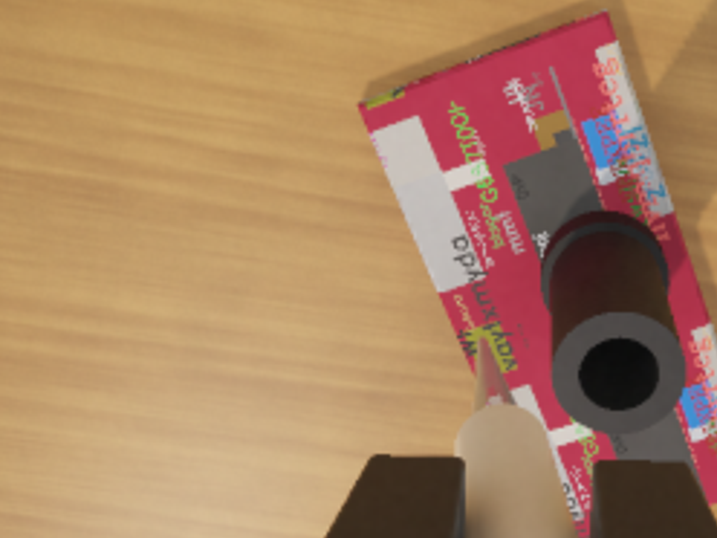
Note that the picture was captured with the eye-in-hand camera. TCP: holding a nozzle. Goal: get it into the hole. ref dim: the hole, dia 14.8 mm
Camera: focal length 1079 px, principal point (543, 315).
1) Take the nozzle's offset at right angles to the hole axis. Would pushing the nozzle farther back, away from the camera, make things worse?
No

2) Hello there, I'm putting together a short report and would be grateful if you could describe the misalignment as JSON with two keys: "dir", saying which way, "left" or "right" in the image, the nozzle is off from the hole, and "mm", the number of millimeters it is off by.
{"dir": "left", "mm": 23.0}

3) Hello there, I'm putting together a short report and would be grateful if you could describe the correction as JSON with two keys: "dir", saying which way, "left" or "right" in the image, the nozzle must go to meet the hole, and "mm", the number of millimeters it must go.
{"dir": "right", "mm": 23.0}

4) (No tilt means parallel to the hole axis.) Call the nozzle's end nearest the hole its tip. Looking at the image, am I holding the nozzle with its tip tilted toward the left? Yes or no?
Yes

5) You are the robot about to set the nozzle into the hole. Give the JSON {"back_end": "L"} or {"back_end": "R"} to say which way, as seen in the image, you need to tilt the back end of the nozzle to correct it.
{"back_end": "L"}

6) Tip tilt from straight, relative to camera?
7.9° away from the camera.

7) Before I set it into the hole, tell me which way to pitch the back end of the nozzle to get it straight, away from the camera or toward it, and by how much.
Away from the camera by 7.9°
